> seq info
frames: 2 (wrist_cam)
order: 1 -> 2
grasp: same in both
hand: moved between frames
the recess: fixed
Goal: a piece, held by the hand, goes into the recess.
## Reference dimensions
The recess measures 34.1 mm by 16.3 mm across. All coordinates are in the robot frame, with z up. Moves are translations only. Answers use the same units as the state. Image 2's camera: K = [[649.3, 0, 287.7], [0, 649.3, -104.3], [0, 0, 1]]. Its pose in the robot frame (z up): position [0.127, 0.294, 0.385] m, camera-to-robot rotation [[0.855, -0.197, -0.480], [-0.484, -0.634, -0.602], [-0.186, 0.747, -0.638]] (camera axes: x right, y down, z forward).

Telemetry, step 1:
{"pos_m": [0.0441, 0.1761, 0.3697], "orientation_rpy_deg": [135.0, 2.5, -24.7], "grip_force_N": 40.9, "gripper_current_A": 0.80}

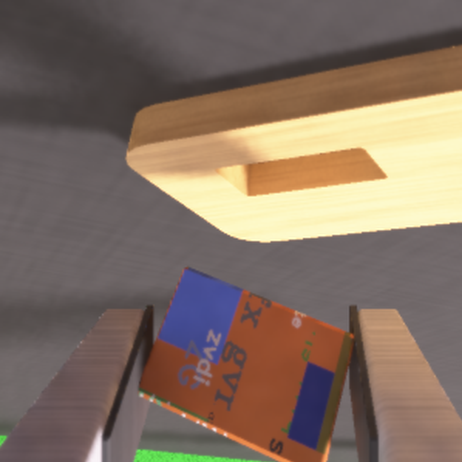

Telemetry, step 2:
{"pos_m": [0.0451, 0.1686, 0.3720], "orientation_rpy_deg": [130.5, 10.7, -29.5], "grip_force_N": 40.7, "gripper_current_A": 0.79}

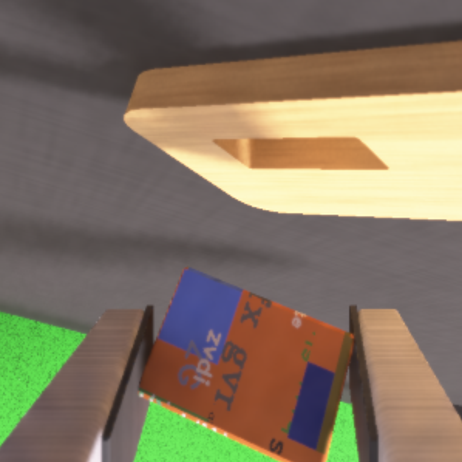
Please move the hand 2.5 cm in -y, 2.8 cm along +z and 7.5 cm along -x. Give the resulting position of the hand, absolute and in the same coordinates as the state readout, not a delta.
[-0.0299, 0.1436, 0.4000]
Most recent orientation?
[130.5, 10.7, -29.5]
